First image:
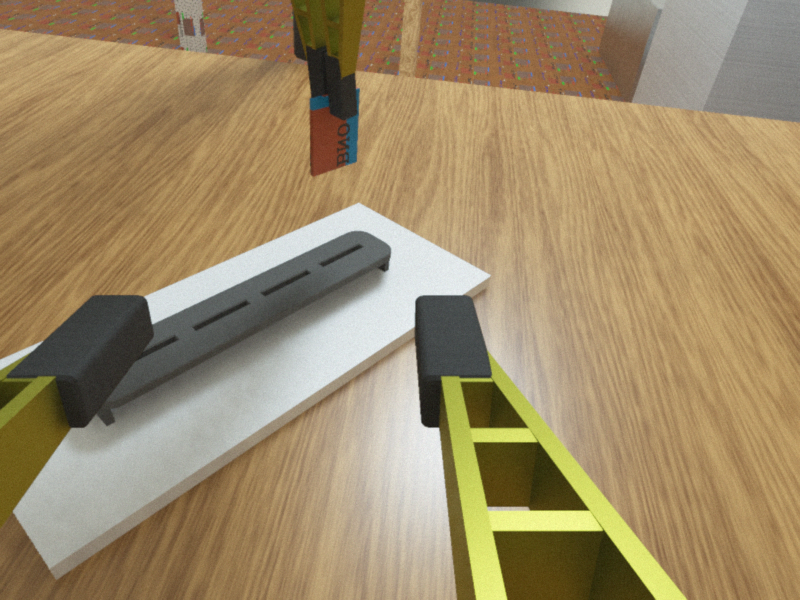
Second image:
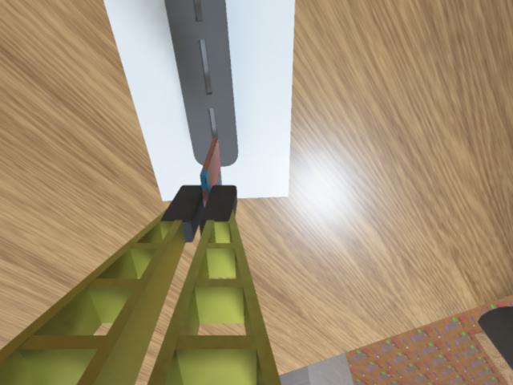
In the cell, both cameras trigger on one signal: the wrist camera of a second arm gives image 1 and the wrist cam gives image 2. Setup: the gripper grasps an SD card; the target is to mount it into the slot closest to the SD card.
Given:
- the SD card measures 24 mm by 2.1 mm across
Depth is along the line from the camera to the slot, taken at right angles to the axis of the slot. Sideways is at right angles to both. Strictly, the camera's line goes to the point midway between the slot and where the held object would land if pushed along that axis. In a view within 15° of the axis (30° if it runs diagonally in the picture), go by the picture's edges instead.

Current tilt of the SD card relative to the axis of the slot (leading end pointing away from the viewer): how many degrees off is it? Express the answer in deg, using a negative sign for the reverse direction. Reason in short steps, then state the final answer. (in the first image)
If it were straight, the SD card would be seen about 64° from end-on
It's seen about 64° from end-on
Its back end leans 64 - 64 = 0°
Answer: 0
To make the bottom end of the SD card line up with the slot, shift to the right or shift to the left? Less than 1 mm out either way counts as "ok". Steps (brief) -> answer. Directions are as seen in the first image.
Leading end at (334, 168), slot at (341, 254)
Gap along the axis ≈ 39.9 mm
Pushed straight in, it lands at (332, 247)
Its miss has a component of 8.7 px to the left
Scale that way ≈ 2.16 px/mm
Offset = 8.7 / 2.16 = 4.0 mm
Answer: right
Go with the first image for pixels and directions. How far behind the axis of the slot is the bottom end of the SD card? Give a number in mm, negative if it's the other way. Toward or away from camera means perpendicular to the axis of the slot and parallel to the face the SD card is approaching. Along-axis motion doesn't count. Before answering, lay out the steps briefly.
The first image: leading end at (334, 168), slot at (341, 254)
The second image: leading end at (218, 163), slot at (213, 130)
Let g be the gap along the axis, d the offset away from the first image's camera, and s the offset to the right in the first image
s ≈ -4.0 mm
In the first image it looks 36.4 mm out along the axis: 0.83 g + 0.56 d = 36.4
In the second image it looks 6.8 mm across the axis (right is positive): 0.96 d - 0.28 s = 6.8
Solving: g = 39.9 mm, d = 5.9 mm
Answer: 5.9
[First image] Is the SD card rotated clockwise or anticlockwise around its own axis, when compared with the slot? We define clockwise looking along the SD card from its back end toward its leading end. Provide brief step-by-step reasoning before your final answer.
Across its leading end, its midline runs from (311, 176) to (355, 161)
Matched to the slot, that would run from (312, 176) to (354, 161)
So it's rolled about 2° clockwise
Answer: clockwise
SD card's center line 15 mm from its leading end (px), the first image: (334, 134)
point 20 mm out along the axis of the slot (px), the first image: (342, 216)
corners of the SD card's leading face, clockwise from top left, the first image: (310, 175), (353, 160), (356, 162), (313, 177)
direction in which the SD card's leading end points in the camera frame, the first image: [-0.08, 0.77, 0.63]
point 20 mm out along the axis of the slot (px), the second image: (208, 144)
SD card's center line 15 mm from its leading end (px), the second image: (213, 180)
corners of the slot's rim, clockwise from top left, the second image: (208, 108), (213, 108), (218, 150), (214, 150)
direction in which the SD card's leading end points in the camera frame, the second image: [0.00, -0.55, 0.83]
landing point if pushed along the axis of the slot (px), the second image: (226, 131)
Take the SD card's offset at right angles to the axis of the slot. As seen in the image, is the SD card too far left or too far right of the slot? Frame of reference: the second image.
Too far right
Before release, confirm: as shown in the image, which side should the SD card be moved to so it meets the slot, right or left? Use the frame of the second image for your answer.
Left
